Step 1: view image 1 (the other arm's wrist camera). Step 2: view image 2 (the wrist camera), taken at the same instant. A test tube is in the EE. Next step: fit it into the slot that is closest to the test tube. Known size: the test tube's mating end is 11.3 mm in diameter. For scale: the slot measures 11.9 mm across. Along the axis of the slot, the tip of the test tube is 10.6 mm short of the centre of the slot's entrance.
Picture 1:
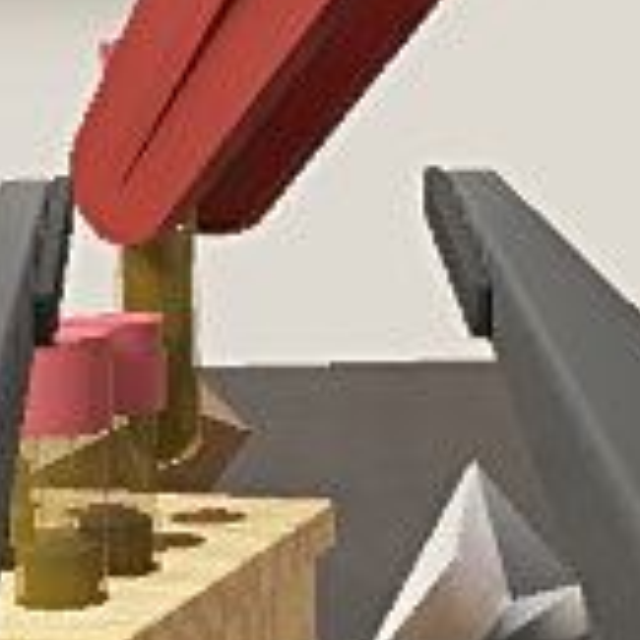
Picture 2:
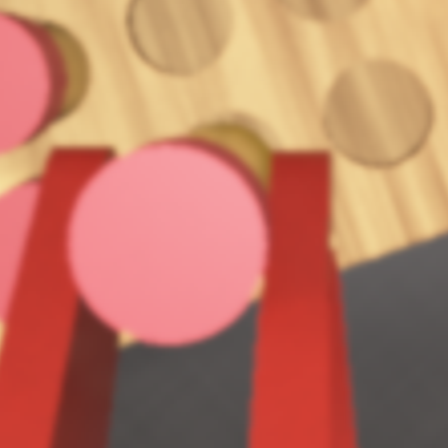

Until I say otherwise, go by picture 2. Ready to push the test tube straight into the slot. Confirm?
Yes. It's lined up and straight, so push it straight in.
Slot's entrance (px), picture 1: [164, 541]
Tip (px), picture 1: [163, 464]
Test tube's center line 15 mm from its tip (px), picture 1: [159, 355]
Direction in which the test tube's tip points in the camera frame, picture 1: [0.03, 1.00, 0.03]
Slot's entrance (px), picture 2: [232, 165]
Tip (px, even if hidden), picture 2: [227, 174]
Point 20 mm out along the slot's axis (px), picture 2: [219, 183]
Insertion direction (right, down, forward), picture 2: [0.09, -0.01, 1.00]
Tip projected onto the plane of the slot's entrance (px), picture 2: [234, 165]
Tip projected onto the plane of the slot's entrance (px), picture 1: [165, 541]
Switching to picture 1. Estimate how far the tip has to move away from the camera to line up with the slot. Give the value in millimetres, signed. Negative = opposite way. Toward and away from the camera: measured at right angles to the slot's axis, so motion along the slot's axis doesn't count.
-0.2
